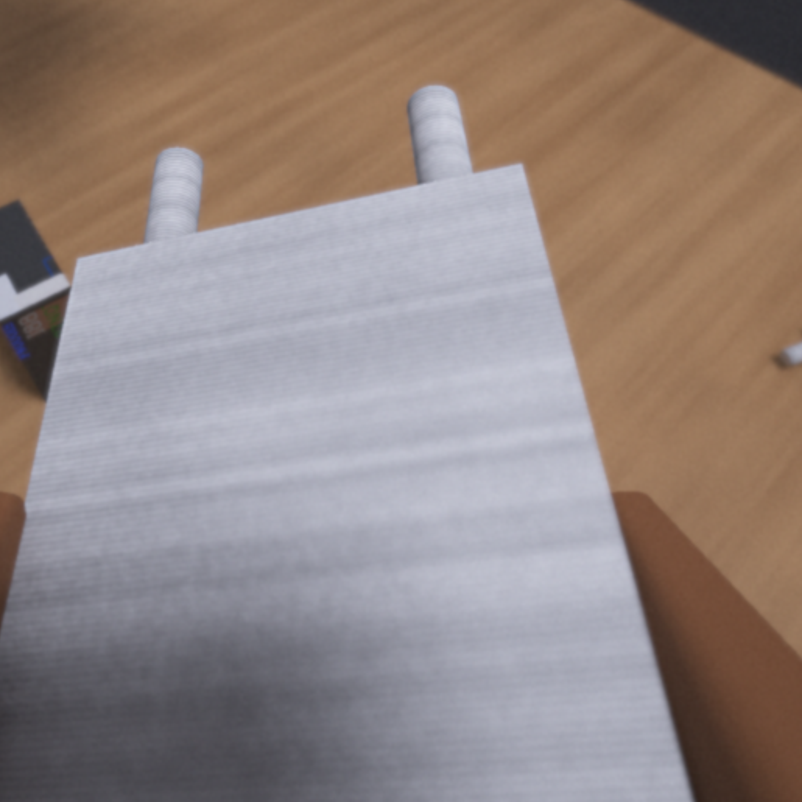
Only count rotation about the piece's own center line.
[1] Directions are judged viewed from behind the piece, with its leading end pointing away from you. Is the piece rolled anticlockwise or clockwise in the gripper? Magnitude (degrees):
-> 16.6° anticlockwise
